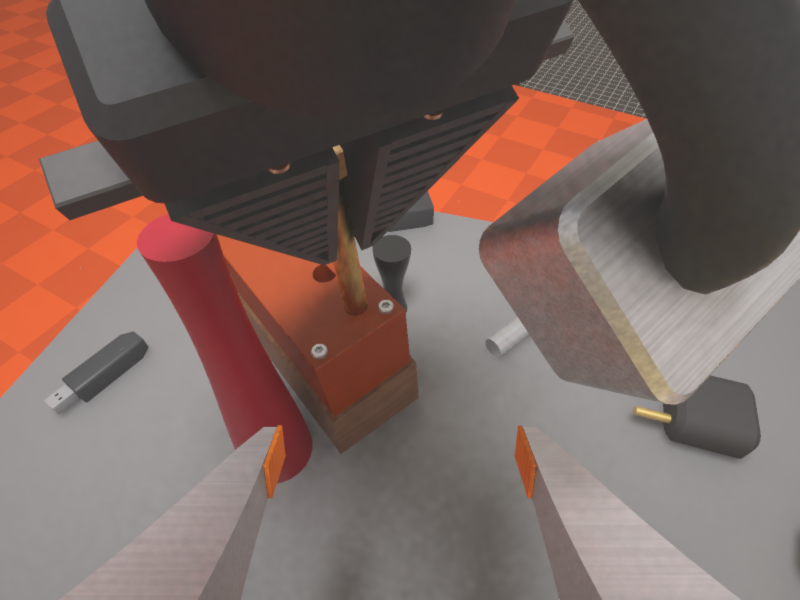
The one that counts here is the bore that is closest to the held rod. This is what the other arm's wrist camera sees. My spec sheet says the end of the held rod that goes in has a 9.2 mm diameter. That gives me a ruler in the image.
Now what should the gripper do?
It's lined up and straight, so push it straight in.

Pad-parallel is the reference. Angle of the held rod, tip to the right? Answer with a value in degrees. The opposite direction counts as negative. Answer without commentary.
0
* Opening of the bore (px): (356, 306)
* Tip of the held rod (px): (356, 305)
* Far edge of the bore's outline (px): (354, 297)
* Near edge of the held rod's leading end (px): (358, 314)
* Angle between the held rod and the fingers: 23 degrees
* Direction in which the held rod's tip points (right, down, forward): [0.07, 0.61, 0.79]
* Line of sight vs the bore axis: 38 degrees
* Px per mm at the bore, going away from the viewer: 2.0

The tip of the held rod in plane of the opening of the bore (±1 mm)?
Yes
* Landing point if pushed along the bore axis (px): (356, 306)
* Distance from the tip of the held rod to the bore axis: 0 mm
